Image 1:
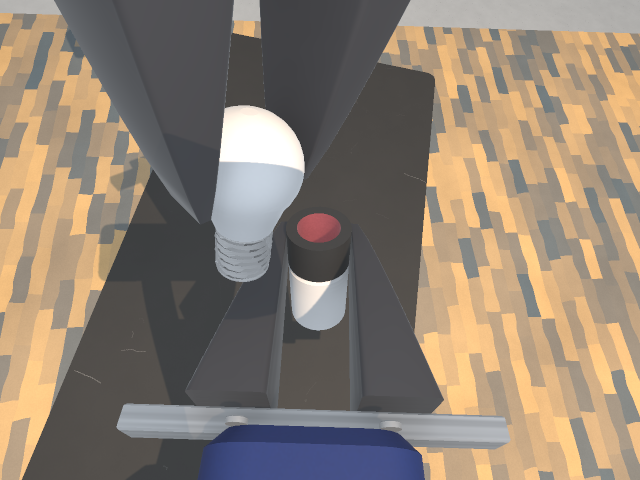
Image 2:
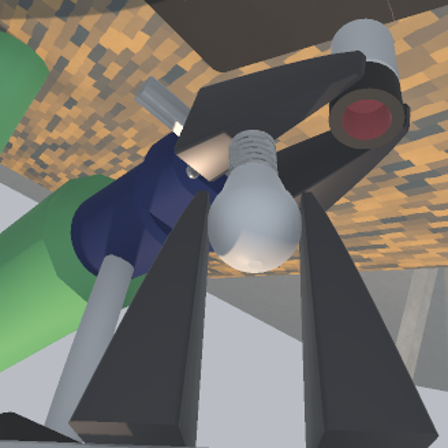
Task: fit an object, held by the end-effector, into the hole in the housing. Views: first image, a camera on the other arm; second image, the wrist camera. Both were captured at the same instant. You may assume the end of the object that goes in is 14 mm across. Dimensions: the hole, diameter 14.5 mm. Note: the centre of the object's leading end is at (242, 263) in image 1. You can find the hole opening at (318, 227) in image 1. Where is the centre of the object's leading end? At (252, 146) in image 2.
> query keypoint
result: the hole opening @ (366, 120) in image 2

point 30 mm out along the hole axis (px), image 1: (319, 146)
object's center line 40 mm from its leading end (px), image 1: (249, 118)
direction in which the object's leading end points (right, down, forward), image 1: [-0.16, 0.75, 0.65]
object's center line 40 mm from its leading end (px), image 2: (255, 259)
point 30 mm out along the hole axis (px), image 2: (370, 189)
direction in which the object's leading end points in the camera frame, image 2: [0.01, -0.75, 0.66]
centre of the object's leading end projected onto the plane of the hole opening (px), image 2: (256, 124)
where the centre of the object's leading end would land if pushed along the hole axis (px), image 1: (247, 289)
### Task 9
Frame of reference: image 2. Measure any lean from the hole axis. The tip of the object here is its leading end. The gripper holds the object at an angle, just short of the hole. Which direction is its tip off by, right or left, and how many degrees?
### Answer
Left, 8 degrees
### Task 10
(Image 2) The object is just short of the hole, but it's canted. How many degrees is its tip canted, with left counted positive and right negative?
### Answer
+8°
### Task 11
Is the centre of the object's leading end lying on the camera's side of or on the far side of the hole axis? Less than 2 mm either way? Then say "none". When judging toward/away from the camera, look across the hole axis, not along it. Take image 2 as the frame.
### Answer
far side
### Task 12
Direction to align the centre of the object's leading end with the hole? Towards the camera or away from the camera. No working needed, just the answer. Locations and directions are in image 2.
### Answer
towards
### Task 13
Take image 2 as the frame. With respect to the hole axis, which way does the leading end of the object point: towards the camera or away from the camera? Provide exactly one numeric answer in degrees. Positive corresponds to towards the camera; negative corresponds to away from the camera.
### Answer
+5
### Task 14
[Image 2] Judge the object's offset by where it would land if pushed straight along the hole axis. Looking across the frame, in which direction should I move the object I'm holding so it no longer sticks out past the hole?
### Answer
To the right.
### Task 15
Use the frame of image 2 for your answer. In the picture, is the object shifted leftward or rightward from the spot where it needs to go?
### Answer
It's shifted leftward.
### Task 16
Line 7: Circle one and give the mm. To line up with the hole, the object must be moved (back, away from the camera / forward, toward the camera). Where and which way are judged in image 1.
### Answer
Back, away from the camera, 23.4 mm
